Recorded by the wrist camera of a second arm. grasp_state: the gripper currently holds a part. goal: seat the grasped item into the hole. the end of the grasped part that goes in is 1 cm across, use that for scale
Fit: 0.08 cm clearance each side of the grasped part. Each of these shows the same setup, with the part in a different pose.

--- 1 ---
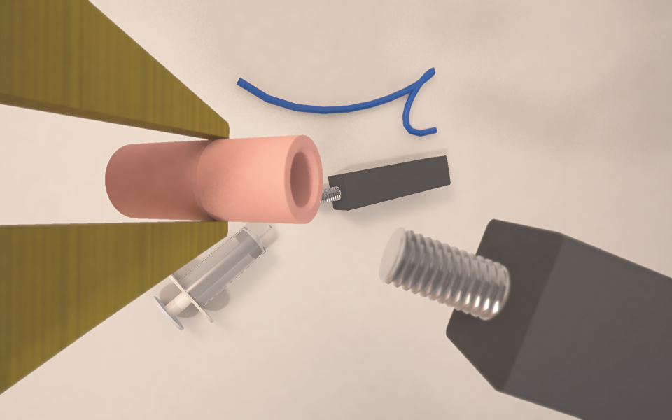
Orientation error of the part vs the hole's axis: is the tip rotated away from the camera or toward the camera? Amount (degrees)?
toward, 28°
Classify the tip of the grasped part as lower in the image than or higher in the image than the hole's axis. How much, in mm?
lower, 13.3 mm
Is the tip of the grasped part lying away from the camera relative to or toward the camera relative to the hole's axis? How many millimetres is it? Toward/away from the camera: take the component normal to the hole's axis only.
toward, 10.7 mm
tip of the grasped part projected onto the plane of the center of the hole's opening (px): (278, 247)

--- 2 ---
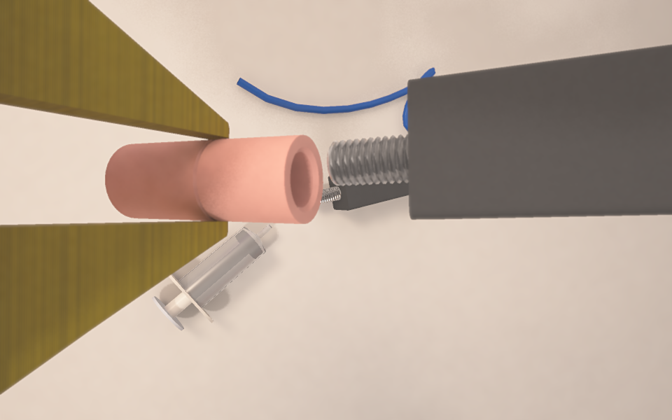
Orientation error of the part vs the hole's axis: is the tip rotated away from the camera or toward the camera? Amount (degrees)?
away, 2°
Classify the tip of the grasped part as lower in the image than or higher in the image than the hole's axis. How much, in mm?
higher, 3.3 mm
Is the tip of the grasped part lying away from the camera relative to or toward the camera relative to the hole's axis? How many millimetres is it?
away, 7.0 mm
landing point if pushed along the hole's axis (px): (319, 164)

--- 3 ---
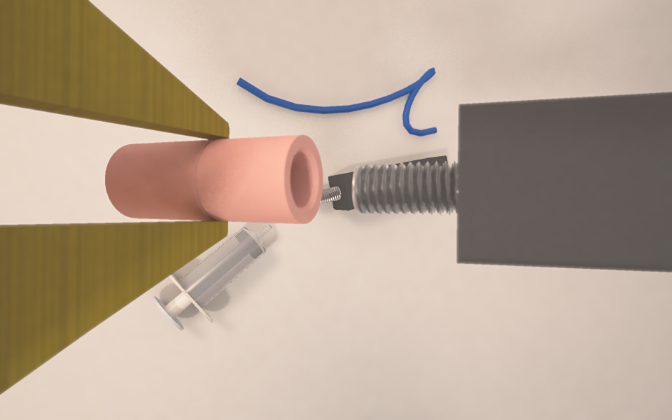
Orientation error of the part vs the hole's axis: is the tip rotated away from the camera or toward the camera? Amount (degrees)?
toward, 2°
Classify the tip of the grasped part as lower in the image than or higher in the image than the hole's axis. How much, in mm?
lower, 1.9 mm
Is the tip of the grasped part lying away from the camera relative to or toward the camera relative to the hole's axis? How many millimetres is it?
toward, 1.2 mm
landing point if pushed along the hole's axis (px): (302, 188)

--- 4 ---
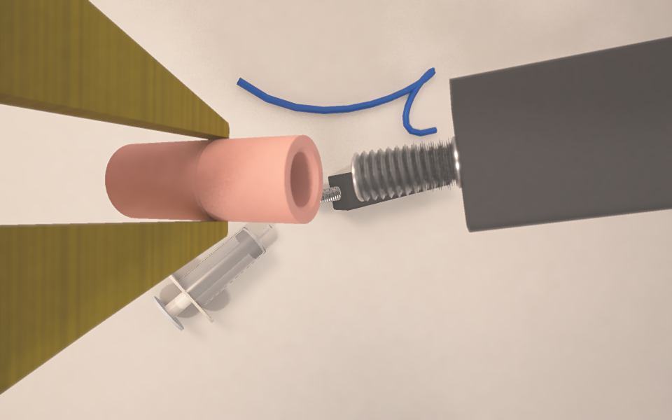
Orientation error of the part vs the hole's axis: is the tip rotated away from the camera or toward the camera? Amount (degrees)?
toward, 6°
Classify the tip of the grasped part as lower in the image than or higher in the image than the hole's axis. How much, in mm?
higher, 0.4 mm
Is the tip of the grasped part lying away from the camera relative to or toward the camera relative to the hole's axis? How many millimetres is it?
toward, 0.4 mm
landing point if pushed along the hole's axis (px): (304, 177)

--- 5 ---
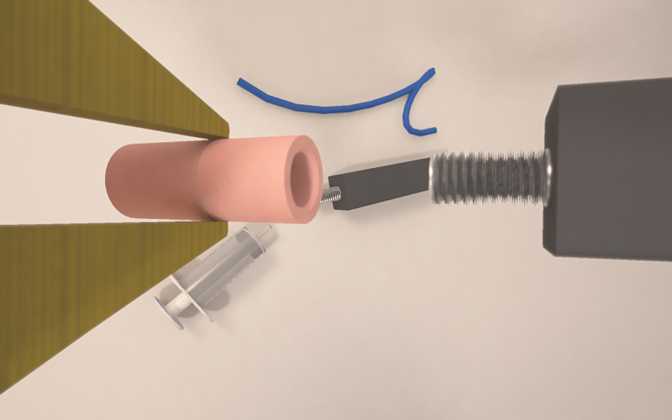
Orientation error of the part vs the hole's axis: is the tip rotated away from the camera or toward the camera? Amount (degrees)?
0°
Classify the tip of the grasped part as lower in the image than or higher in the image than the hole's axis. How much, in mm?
0.0 mm
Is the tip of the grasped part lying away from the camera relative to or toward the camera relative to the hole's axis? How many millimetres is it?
0.0 mm
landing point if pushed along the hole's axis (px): (305, 179)

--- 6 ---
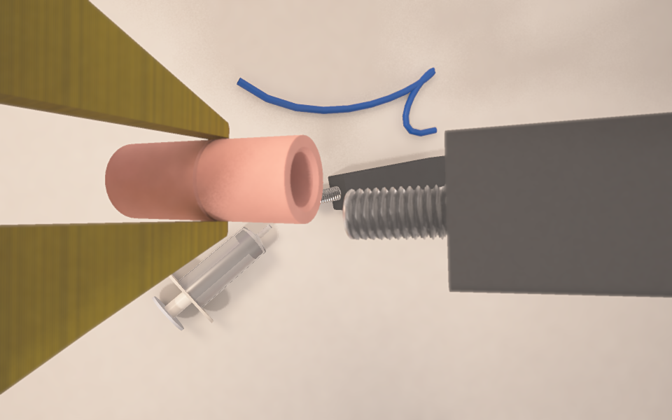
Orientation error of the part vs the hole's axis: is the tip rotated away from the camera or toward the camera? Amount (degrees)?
toward, 1°
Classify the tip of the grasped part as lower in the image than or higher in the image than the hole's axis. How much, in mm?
lower, 6.9 mm
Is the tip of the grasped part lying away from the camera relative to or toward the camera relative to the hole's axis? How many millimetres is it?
toward, 2.5 mm
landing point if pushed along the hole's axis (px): (299, 213)
